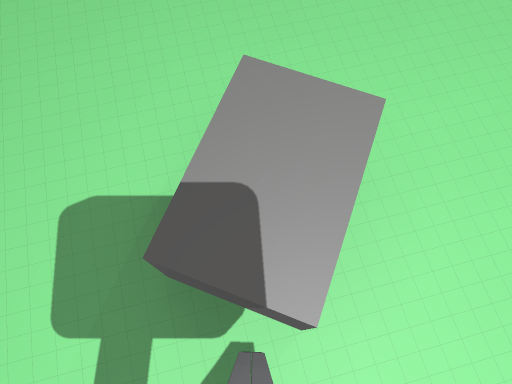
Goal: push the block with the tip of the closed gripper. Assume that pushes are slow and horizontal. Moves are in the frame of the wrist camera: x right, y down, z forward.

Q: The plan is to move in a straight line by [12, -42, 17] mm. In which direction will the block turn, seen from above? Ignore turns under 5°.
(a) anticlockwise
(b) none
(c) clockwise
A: a

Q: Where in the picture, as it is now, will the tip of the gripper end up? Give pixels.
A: [283, 233]

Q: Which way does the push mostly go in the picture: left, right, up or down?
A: up

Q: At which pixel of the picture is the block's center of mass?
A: [272, 191]

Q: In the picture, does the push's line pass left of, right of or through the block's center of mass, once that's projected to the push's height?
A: Right of it

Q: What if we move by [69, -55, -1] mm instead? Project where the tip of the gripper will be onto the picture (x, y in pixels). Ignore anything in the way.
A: [453, 202]

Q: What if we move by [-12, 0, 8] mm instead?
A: [219, 351]

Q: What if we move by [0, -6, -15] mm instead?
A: [250, 365]
